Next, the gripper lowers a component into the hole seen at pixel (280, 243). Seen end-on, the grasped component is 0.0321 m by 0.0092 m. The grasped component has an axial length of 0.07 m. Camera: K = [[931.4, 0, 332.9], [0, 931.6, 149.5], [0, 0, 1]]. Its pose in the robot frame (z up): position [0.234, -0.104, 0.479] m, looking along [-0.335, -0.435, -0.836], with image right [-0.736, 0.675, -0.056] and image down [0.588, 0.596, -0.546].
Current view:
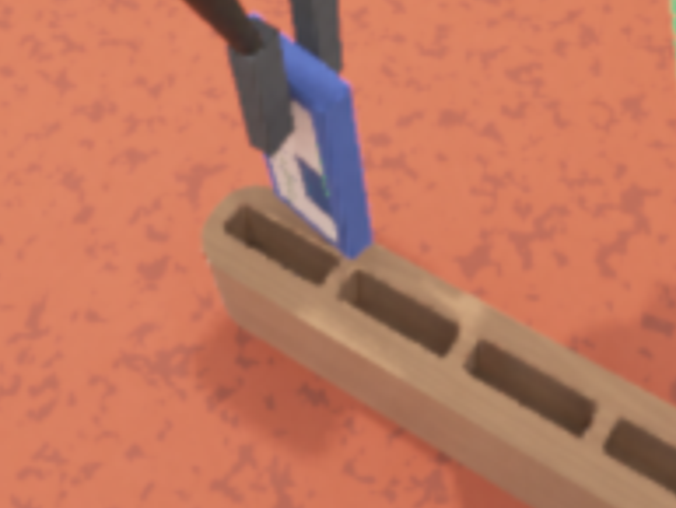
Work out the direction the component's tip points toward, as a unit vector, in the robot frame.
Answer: [-0.04, 0.03, -1.00]
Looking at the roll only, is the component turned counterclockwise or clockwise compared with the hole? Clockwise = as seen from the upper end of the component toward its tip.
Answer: clockwise
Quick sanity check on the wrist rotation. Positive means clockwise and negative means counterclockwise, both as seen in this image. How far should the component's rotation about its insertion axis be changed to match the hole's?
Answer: -13°
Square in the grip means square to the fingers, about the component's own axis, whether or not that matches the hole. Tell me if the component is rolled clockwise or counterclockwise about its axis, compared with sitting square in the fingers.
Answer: clockwise
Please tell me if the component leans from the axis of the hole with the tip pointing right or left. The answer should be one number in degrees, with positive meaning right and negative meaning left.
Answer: +3
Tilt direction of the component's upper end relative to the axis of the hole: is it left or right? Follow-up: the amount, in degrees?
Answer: 3 degrees left
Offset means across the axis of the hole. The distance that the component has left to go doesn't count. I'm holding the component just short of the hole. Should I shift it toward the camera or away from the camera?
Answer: I should shift it toward the camera.
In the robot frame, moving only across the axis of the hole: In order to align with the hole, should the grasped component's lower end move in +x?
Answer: yes
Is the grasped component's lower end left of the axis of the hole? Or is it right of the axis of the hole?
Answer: right
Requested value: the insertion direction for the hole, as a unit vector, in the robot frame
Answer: [0.00, 0.00, -1.00]
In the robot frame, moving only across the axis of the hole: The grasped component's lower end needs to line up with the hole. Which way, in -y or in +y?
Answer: -y
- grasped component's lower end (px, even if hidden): (323, 216)
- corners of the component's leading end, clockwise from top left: (276, 192), (296, 175), (371, 240), (352, 259)
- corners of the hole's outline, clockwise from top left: (243, 201), (341, 257), (320, 287), (221, 229)
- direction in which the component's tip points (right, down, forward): [0.10, 0.54, 0.83]
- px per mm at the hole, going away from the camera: 3.2
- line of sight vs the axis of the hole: 28 degrees
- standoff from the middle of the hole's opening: 2.0 mm
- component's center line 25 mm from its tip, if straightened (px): (316, 168)
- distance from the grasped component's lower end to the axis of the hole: 13.8 mm
